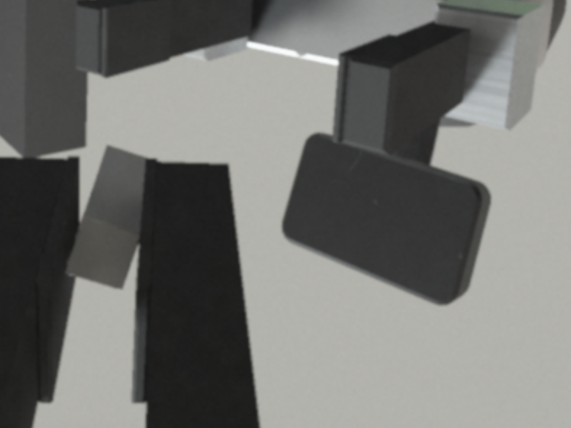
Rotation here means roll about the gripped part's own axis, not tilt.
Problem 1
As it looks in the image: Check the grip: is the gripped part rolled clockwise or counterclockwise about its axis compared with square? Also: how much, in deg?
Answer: 16 degrees clockwise
